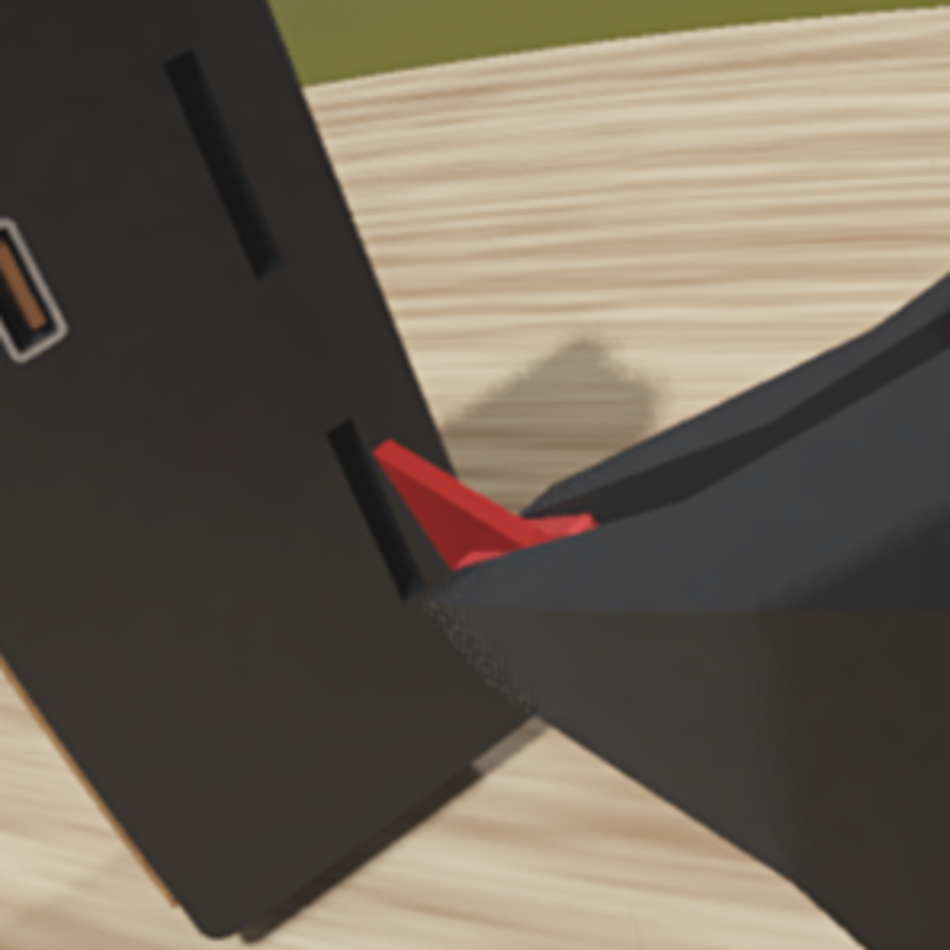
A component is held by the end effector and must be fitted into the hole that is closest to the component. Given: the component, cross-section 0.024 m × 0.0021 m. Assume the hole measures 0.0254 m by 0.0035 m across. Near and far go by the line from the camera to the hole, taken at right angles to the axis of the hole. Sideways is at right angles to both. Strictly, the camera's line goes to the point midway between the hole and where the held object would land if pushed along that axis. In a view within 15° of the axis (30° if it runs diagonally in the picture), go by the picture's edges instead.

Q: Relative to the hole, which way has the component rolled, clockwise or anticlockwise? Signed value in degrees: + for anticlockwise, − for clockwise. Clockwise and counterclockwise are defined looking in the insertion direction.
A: 8
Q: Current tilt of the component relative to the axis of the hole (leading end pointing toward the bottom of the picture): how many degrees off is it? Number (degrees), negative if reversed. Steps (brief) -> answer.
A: Leading end at x=434, y=528
10 mm back along its center line: x=484, y=561
If it were straight, that would be at x=485, y=563
The difference has a component of 1.6 px toward the top of the picture
At about 10.04 px/mm, that's 1.6 / 10.04 = 0.2 mm
Its tail end leans asin(0.2 / 10) = 1° that way, so its leading end points toward the bottom of the picture
Answer: 1
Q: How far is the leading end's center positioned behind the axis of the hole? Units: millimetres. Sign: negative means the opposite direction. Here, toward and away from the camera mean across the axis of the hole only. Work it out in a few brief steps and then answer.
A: Leading end at x=434, y=528, hole at x=378, y=514
Gap along the axis ≈ 15.3 mm
Pushed straight in, it lands at x=366, y=480
Its miss has a component of 29.0 px toward the viewer
Scale that way ≈ 7.11 px/mm
Offset = 29.0 / 7.11 = 4.1 mm
Answer: -4.1
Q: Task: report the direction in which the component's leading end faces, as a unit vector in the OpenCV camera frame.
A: [-0.56, -0.34, 0.76]
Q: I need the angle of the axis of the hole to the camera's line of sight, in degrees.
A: 36°
